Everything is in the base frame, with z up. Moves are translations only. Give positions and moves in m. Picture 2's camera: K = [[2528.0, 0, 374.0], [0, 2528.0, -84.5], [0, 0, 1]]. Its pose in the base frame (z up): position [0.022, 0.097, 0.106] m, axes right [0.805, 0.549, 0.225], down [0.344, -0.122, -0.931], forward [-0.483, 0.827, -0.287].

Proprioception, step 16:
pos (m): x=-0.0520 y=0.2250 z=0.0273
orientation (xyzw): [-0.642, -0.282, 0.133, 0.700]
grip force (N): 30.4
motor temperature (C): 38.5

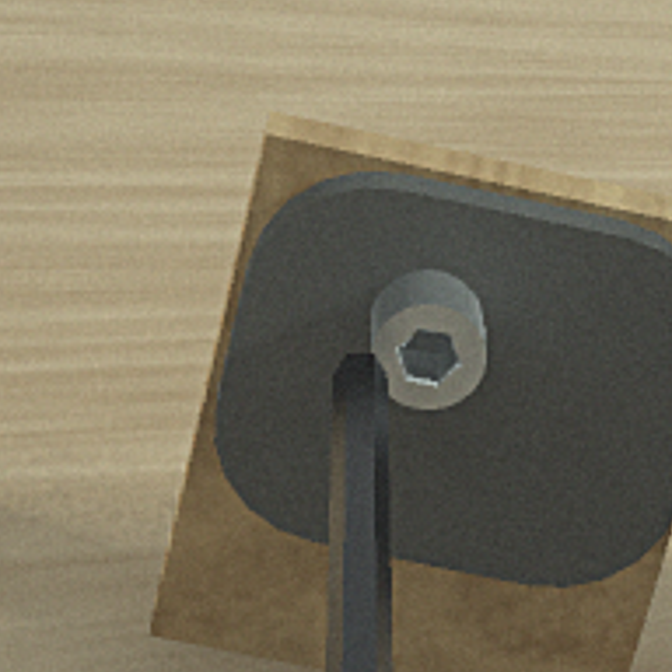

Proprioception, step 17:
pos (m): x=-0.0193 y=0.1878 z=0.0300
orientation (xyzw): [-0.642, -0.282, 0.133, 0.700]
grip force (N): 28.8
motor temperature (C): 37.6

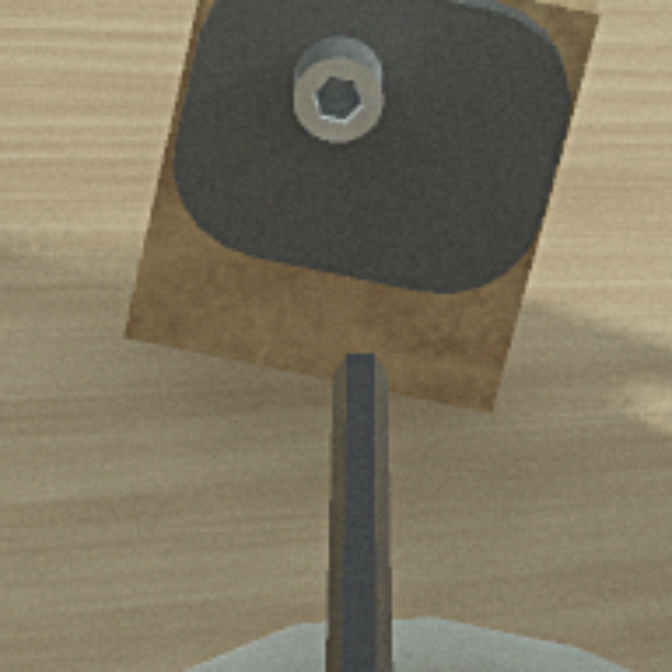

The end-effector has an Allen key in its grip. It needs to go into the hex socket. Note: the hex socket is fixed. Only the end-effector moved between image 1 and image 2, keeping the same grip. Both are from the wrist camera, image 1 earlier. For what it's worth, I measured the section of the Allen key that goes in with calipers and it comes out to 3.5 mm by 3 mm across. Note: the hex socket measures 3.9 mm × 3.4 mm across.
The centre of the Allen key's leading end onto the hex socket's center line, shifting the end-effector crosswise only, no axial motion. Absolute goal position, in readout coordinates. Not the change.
x=-0.0206 y=0.1869 z=0.0283
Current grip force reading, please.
28.8 N
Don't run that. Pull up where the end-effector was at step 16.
x=-0.0520 y=0.2250 z=0.0273
